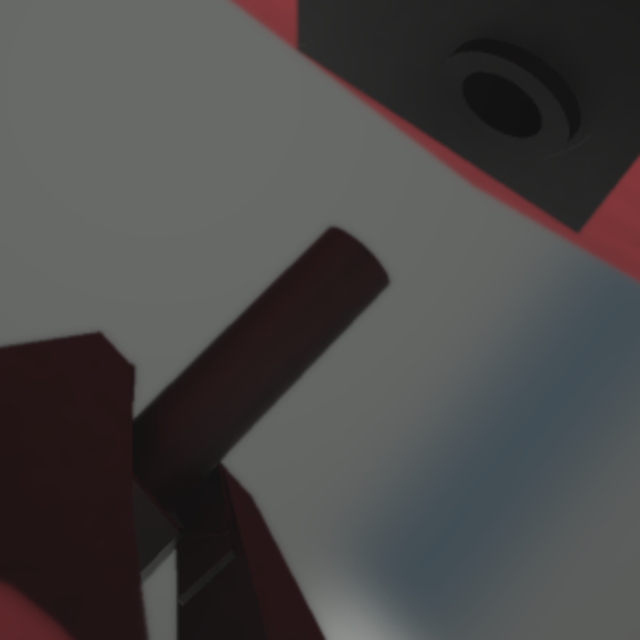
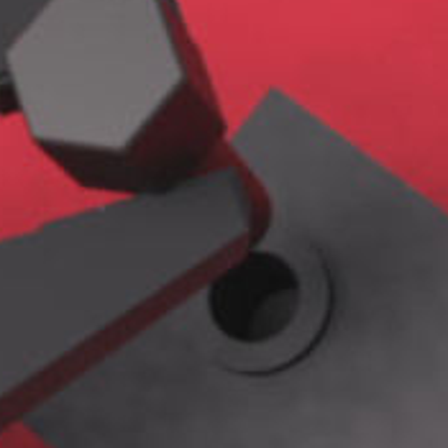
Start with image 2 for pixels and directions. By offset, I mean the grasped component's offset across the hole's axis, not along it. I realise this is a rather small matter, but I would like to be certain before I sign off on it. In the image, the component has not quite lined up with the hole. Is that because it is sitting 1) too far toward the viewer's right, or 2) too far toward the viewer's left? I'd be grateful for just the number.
1

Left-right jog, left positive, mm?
5.3 mm

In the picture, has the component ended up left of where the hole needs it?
No

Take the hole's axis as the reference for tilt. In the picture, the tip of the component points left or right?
left

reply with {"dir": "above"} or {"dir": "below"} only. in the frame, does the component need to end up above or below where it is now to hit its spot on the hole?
{"dir": "below"}

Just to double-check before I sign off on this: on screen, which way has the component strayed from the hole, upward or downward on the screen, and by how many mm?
Upward, 3.3 mm

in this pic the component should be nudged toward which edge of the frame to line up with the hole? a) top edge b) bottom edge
b
